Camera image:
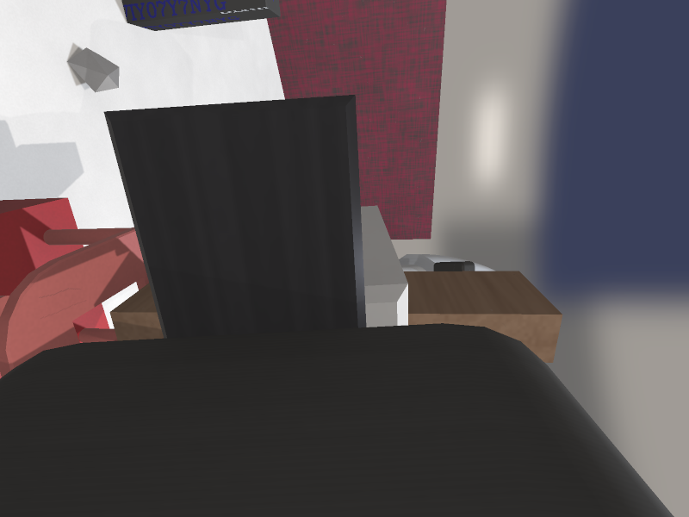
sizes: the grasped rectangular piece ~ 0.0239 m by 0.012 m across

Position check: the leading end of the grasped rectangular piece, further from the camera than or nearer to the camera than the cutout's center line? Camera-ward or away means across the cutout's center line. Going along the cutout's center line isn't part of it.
Further
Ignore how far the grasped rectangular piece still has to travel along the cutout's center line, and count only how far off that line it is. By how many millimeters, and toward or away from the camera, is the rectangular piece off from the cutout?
4.3 mm away from the camera.
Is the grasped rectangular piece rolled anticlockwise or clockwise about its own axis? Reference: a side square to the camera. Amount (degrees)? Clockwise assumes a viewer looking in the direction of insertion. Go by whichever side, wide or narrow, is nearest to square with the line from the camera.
28.5 deg anticlockwise
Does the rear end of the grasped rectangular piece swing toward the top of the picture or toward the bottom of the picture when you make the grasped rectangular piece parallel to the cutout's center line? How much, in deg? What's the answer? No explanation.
0.5 deg down
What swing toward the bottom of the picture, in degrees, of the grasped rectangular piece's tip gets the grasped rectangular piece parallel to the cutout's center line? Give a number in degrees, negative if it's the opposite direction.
-0.5
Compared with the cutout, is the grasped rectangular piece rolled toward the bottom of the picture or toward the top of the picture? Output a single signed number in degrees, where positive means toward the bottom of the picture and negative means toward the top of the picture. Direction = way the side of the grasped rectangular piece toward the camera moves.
0.0
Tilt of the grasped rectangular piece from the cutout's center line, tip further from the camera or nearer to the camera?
Nearer
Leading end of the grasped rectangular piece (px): (145, 310)
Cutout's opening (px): (119, 318)
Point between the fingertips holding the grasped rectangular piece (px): (333, 307)
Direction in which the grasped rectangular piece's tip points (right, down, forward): [-1.00, 0.00, 0.07]
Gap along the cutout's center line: 3.8 mm
